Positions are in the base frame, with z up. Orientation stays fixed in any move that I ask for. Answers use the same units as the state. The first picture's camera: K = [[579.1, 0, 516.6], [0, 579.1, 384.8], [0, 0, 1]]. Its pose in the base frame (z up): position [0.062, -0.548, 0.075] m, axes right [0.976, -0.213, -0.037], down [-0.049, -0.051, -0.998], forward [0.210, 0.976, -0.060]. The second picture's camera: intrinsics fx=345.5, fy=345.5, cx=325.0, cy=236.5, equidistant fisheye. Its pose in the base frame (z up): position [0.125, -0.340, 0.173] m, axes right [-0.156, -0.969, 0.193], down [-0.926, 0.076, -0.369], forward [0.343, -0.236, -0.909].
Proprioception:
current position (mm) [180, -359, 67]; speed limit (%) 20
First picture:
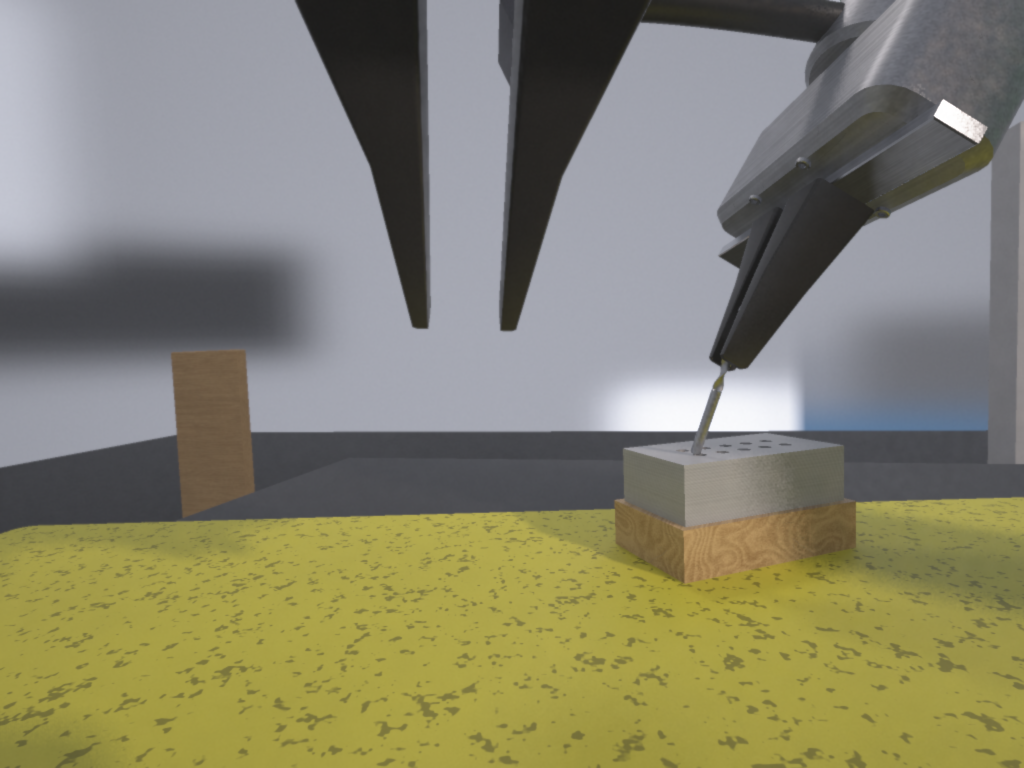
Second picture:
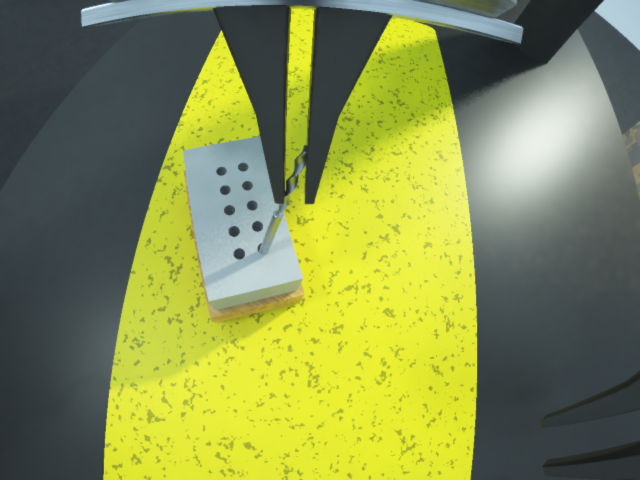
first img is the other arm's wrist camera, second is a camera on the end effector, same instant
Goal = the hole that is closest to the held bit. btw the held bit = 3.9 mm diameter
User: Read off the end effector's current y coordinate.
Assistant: -359 mm
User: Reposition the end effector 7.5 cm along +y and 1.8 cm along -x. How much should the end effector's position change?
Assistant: [-18, 75, 0]
